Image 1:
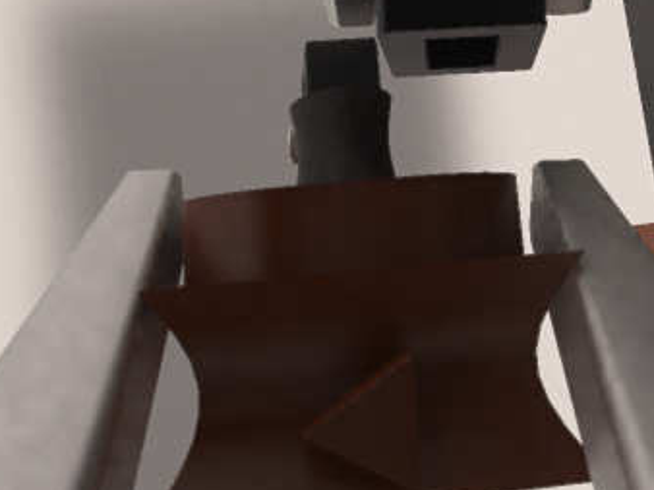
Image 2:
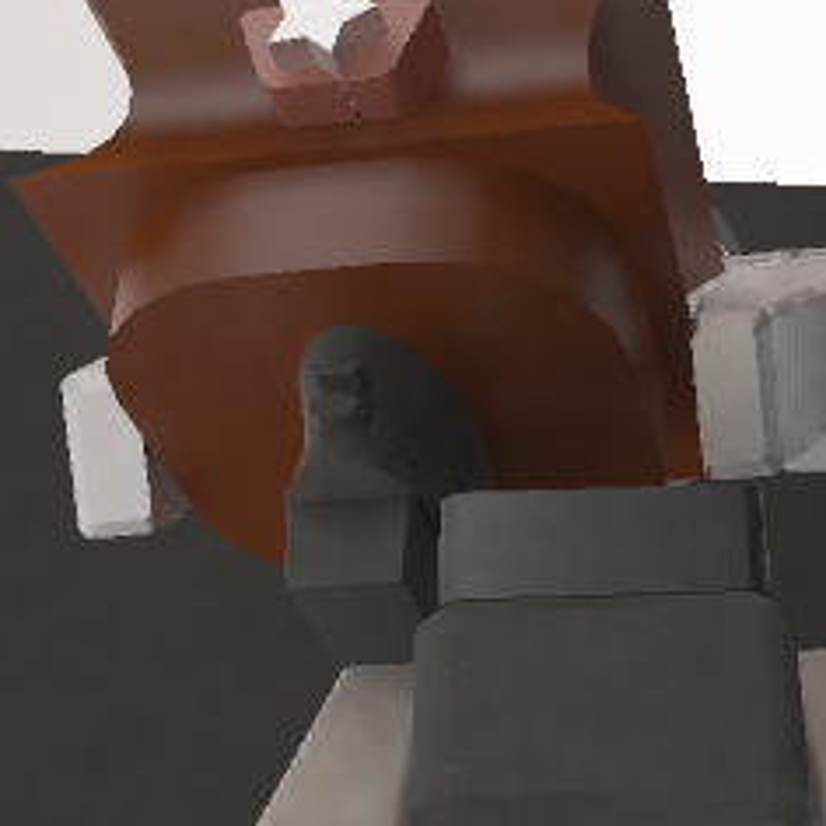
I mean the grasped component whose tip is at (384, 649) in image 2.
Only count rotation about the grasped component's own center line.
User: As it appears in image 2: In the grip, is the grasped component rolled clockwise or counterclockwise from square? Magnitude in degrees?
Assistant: 4° counterclockwise

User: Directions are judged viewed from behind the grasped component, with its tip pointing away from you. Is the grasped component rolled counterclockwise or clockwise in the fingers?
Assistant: clockwise
